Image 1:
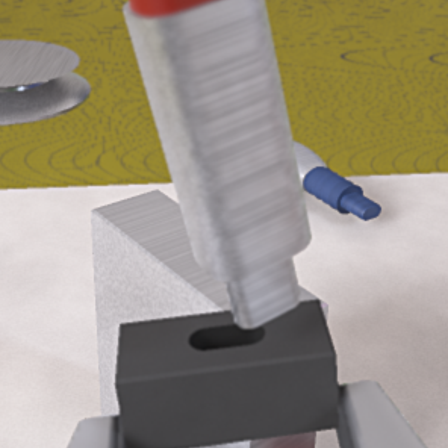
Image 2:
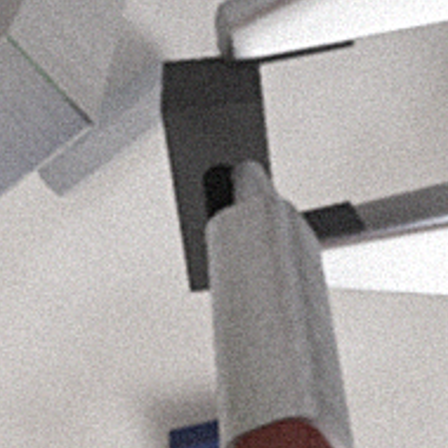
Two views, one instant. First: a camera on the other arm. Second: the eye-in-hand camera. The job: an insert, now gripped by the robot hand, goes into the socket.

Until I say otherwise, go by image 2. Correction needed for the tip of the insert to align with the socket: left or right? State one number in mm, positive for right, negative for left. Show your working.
Tip at [257, 186], socket at [224, 198]
Gap along the axis ≈ 8.4 mm
Pushed straight in, it lands at [255, 157]
Its miss has a component of 33.4 px right
Scale that way ≈ 6.42 px/mm
Offset = 33.4 / 6.42 = 5.2 mm
=> -5.2
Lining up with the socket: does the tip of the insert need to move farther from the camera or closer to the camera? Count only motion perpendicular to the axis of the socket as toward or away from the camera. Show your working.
Image 2: tip at [257, 186], socket at [224, 198]
Image 1: tip at [268, 310], socket at [226, 336]
Let g be the gap along the axis, d the offset away from image 2's camera, and s the offset to the right in image 2
s ≈ 5.2 mm
In image 2 it looks -1.7 mm out along the axis: 0.54 g + 0.84 d - 0.02 s = -1.7
In image 1 it looks 3.2 mm out along the axis: 0.79 g + 0.04 d - 0.61 s = 3.2
Solving: g = 8.4 mm, d = -7.3 mm
=> farther
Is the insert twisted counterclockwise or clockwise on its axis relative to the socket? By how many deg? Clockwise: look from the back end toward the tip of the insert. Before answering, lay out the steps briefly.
Across its tip, its midline runs from [244, 192] to [270, 180]
Matched to the socket, that would run from [243, 188] to [272, 184]
So it's rolled about 22° counterclockwise
=> counterclockwise, 22 degrees
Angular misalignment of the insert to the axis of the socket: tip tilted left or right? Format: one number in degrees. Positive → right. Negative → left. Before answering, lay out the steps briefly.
Tip at [257, 186]
30 mm back along its center line: [275, 333]
If it were straight, that would be at [265, 311]
The difference has a component of 9.3 px right
At about 7.73 px/mm, that's 9.3 / 7.73 = 1.2 mm
Its back end leans asin(1.2 / 30) = 2° that way, so its tip points left
=> -2
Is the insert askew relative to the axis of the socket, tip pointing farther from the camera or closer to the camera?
closer
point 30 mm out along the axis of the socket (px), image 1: [209, 175]
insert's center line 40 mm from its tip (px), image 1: [211, 75]
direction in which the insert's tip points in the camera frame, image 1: [0.19, 0.86, 0.47]
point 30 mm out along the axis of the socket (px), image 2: [226, 316]
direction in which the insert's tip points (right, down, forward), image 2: [-0.12, -0.64, 0.76]
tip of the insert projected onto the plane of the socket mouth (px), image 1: [272, 353]
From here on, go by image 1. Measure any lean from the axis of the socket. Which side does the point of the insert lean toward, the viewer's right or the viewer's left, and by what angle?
The viewer's right, 8°
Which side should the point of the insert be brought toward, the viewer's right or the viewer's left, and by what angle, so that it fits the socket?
The viewer's left, 8°
